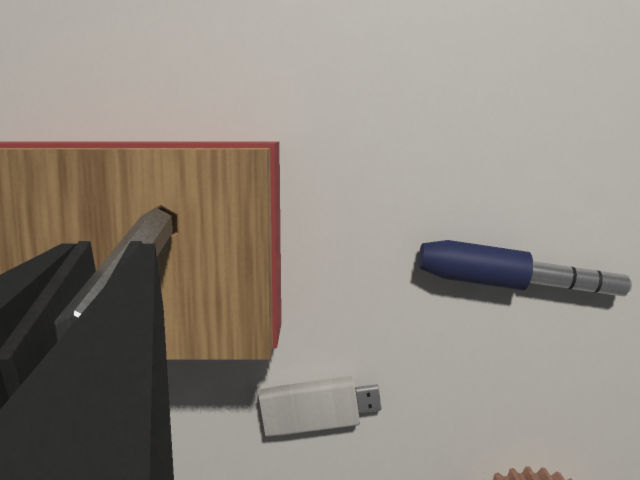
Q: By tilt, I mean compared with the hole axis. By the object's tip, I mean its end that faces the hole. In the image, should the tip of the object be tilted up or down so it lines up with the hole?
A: down
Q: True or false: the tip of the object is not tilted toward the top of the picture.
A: False
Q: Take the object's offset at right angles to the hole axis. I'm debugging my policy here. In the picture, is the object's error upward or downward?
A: Upward
